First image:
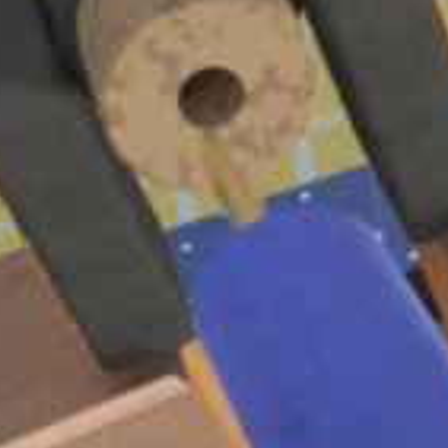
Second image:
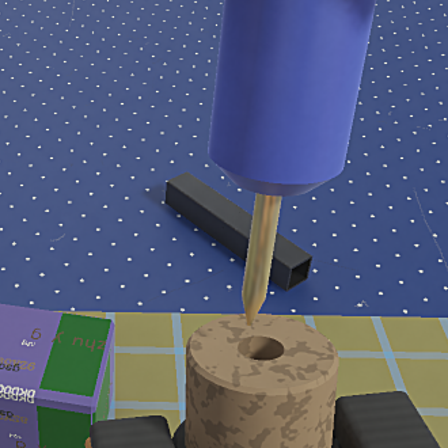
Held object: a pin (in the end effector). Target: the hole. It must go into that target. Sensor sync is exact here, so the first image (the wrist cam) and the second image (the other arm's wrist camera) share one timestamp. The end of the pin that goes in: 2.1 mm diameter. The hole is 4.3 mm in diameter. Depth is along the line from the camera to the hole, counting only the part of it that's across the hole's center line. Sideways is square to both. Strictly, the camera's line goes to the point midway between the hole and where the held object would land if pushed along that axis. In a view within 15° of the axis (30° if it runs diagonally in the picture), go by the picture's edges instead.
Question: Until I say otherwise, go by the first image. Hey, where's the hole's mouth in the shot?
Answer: (211, 97)
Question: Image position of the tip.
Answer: (202, 131)
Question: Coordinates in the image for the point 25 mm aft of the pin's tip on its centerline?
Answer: (347, 395)
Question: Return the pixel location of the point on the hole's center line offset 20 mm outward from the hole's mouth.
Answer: (284, 275)
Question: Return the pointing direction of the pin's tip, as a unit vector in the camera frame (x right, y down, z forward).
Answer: [-0.17, -0.44, 0.88]
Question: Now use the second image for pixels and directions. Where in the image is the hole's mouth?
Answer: (260, 348)
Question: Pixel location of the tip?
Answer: (249, 325)
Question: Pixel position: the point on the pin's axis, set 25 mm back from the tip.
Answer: (290, 55)
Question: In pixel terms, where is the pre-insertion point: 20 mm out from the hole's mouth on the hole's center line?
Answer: (269, 141)
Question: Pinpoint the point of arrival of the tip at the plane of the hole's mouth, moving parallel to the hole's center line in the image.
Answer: (248, 351)
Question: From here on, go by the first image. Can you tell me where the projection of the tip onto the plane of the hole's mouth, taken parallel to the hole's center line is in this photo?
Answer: (194, 109)
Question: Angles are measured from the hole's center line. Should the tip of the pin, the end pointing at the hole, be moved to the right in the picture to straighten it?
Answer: Yes
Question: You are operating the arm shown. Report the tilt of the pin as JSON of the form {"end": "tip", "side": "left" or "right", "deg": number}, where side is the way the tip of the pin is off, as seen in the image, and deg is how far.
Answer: {"end": "tip", "side": "left", "deg": 4}
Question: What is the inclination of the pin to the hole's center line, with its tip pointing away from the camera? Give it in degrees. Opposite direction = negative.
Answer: -5
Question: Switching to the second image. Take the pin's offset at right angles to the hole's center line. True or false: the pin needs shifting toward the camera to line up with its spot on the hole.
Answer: False
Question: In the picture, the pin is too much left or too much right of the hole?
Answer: Too much left
